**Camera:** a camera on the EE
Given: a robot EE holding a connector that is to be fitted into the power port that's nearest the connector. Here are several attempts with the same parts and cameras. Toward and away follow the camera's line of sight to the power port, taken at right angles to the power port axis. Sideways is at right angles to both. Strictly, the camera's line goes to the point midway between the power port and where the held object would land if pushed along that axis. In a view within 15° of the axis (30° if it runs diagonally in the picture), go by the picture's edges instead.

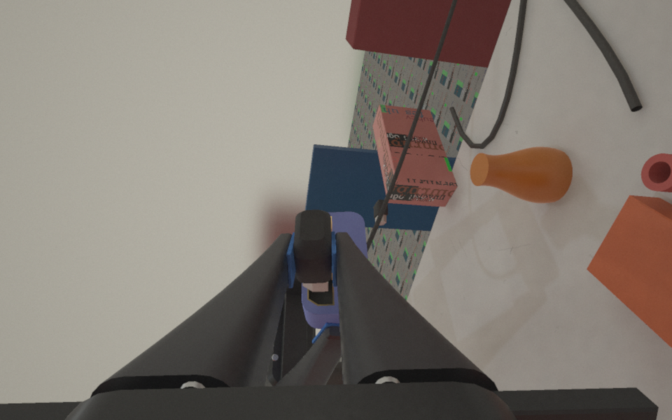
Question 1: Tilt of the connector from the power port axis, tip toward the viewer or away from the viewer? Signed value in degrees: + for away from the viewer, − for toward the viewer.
-8
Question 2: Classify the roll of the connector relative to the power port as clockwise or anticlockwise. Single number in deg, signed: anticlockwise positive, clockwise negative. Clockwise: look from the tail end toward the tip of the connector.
0
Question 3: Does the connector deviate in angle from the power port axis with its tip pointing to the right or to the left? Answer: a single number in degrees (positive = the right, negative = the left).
-3
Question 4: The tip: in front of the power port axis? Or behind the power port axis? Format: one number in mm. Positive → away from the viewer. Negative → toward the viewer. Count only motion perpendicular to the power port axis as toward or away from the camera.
+0.7

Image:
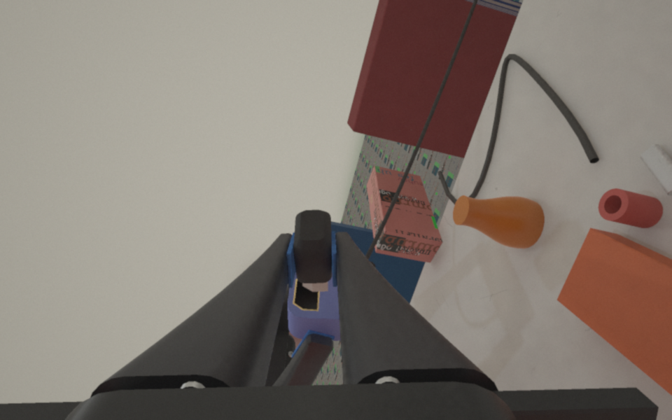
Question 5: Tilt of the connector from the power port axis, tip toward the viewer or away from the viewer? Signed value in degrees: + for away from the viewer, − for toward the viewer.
+4
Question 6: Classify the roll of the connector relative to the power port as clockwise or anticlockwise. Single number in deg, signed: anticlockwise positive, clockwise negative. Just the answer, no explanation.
+3
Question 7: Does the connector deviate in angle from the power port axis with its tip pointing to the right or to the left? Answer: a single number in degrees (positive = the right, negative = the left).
+4
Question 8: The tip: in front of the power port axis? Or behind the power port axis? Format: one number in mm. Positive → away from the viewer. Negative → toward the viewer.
-5.3

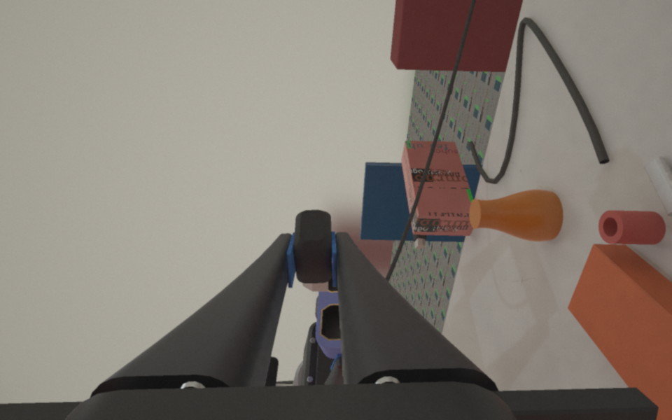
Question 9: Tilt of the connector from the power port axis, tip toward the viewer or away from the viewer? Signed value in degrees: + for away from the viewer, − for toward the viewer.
-1
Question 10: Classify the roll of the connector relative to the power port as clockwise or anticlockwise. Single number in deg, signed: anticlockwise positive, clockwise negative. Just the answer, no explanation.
+4
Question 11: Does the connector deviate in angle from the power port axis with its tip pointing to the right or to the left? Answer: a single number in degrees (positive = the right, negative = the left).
-12
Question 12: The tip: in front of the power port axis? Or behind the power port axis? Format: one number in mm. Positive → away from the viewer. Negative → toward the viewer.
-3.6

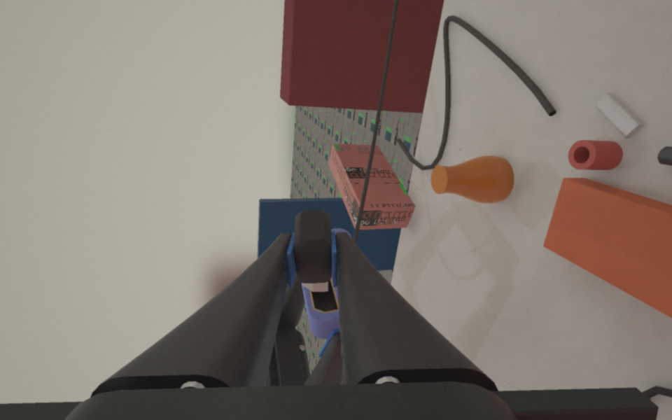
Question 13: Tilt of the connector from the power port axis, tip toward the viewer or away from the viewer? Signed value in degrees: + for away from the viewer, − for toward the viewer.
0
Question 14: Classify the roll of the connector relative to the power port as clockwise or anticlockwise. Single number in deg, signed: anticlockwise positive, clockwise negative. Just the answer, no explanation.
-11
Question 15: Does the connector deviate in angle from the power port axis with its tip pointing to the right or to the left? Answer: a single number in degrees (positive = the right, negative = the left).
0
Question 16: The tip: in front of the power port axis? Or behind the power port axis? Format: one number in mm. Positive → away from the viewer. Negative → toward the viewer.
-4.9

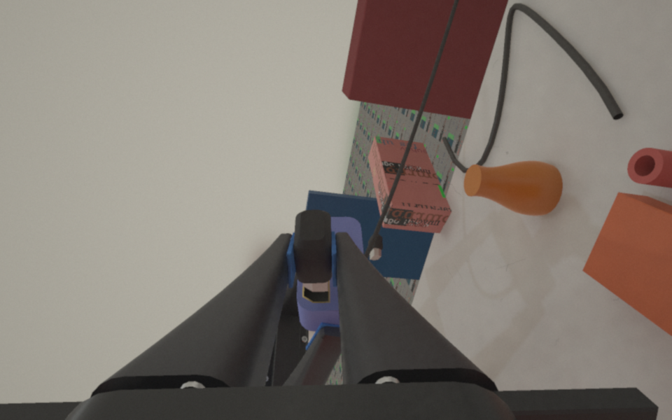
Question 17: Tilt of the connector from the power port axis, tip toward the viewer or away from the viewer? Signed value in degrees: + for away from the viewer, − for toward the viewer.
0
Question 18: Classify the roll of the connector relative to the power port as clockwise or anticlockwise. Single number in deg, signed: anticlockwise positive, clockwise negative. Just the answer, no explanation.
0
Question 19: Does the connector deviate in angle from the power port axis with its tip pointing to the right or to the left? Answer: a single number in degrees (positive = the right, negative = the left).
0
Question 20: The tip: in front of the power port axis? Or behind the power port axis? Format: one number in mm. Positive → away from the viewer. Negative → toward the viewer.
0.0

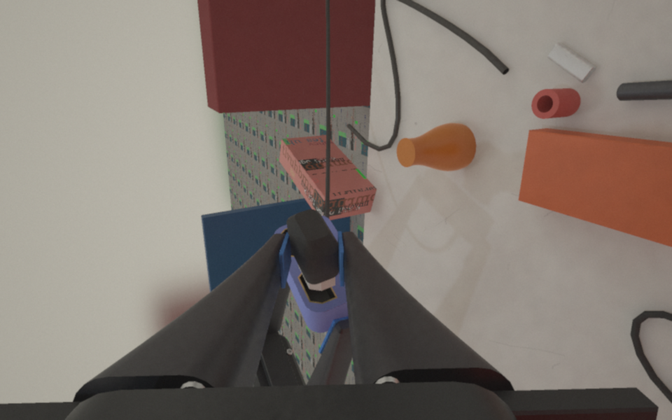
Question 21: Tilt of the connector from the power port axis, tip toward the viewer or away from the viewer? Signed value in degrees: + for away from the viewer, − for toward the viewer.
0
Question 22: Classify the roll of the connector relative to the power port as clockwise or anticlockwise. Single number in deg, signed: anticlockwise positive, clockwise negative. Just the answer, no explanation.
0
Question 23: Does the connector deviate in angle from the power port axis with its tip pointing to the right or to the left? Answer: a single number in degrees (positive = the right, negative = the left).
0
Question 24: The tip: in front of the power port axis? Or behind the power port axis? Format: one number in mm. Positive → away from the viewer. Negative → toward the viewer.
0.0

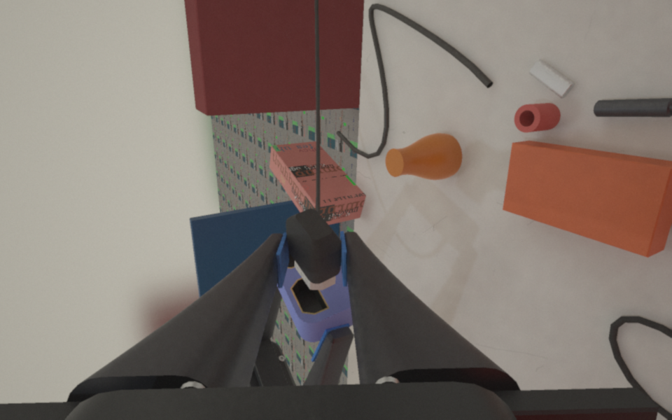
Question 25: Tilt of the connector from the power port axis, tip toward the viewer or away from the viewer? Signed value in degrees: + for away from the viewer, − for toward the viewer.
-1
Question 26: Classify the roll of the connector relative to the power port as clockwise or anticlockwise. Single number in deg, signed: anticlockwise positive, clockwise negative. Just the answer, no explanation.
+6
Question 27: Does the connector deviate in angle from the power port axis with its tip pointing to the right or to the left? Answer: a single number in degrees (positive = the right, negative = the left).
-2
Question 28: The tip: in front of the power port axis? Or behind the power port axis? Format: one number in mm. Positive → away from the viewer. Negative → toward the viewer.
+0.4

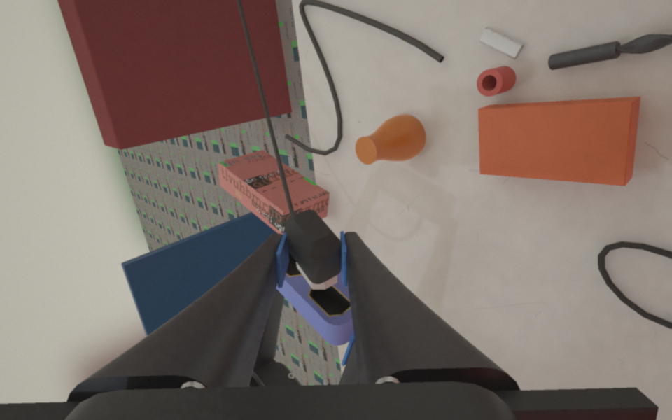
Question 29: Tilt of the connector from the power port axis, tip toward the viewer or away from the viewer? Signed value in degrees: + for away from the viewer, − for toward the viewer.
+1
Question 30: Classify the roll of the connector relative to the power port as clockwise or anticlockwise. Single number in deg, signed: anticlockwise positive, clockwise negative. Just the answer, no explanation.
-9
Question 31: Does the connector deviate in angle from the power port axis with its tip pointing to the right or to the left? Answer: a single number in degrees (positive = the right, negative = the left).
-1
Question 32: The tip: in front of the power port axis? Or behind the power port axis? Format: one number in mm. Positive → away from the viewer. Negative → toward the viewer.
+8.0
